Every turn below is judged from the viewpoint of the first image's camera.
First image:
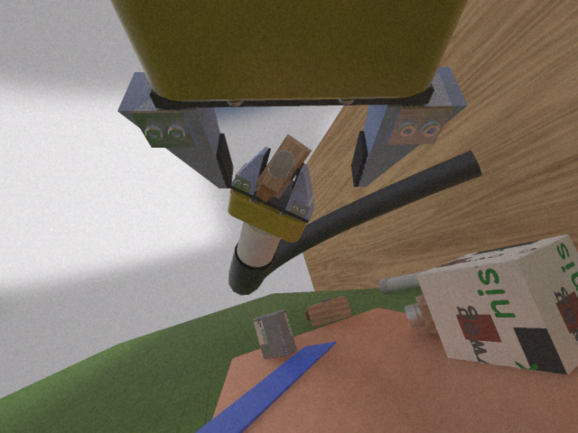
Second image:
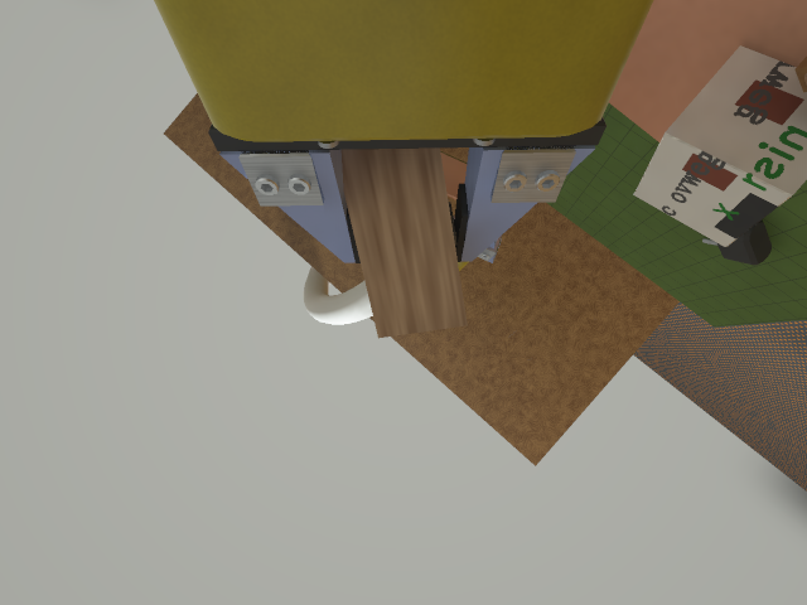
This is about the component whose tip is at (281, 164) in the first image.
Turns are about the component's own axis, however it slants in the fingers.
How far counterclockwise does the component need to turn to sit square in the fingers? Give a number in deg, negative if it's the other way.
+10
